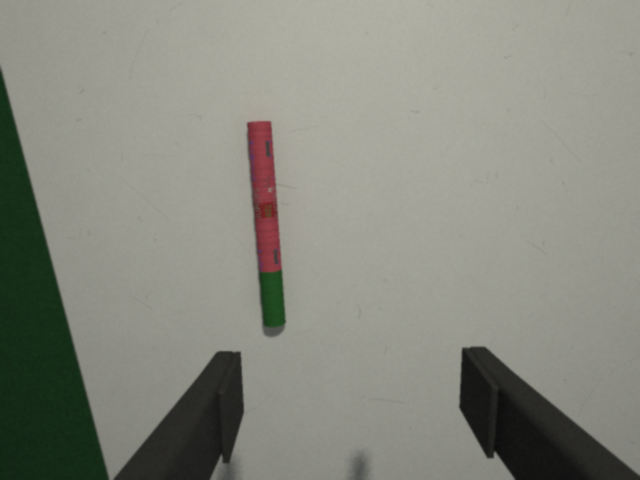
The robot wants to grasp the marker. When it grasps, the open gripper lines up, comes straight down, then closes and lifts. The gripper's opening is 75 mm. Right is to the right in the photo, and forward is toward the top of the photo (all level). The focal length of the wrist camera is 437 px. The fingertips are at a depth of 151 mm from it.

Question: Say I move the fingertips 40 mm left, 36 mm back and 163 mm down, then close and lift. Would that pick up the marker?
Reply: Yes
